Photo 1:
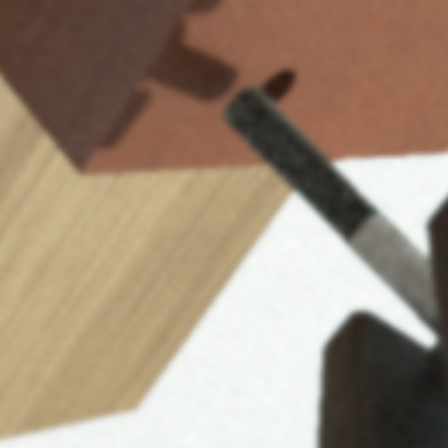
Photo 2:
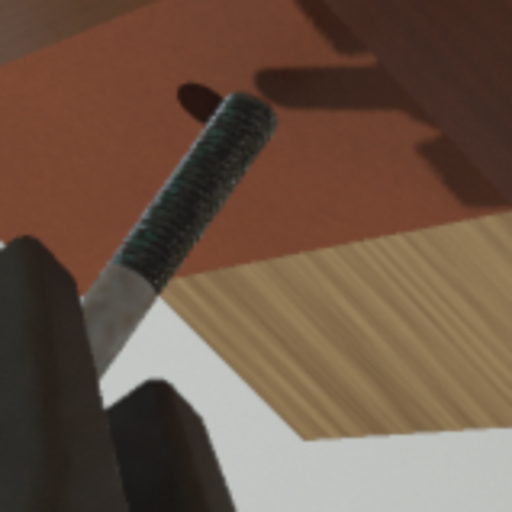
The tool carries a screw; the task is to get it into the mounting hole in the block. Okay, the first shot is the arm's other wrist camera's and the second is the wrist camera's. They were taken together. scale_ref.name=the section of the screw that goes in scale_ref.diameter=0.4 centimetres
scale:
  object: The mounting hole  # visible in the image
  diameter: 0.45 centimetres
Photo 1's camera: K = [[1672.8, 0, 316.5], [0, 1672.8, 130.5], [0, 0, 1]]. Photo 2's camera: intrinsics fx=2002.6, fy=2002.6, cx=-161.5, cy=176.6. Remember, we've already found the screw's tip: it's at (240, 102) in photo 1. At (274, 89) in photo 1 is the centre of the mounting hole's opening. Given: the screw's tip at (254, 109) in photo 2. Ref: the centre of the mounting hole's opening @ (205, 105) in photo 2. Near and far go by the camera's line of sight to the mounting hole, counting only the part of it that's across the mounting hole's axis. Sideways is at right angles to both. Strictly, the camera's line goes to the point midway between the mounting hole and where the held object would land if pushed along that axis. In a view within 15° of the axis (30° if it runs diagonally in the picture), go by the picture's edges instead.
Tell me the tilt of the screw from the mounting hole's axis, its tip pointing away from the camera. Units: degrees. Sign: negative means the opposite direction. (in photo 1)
-3
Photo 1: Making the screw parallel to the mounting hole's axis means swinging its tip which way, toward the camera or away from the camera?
away
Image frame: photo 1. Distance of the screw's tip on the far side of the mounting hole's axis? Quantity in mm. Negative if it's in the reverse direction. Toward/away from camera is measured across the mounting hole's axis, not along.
-6.1
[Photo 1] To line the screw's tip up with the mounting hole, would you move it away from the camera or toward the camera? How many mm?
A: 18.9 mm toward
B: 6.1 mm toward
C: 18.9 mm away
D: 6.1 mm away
D
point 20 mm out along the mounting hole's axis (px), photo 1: (426, 255)
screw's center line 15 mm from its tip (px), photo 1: (364, 228)
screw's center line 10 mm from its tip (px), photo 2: (175, 221)
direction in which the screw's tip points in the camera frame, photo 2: [0.59, -0.73, 0.35]
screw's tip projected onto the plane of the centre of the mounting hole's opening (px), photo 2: (268, 89)
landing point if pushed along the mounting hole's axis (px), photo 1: (225, 86)
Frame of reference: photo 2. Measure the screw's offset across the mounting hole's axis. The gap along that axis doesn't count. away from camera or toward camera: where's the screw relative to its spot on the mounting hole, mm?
toward camera, 6.1 mm
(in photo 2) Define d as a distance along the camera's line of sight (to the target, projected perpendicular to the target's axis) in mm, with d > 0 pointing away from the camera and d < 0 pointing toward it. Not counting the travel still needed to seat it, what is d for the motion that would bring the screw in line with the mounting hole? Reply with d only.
6.1
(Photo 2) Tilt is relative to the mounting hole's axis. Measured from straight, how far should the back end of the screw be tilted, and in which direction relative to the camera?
4°, toward the camera
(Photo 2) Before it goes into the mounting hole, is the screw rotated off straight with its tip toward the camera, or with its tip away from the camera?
It's rotated with its tip toward the camera.
